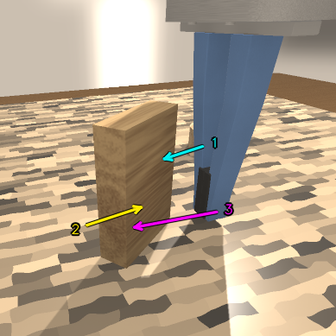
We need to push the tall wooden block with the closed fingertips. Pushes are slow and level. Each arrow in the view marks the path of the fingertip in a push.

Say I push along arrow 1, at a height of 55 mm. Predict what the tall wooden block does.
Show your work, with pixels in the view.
The push goes from (202, 146) to (164, 158).
In the view, it goes mostly left.
The center of mass is at (138, 182). Projected to the push's height, it's at (138, 167).
The push's line passes through the center of mass.
Pushing left, through the center of mass, slides it with almost no turn.
Answer: It slides along with almost no turn.
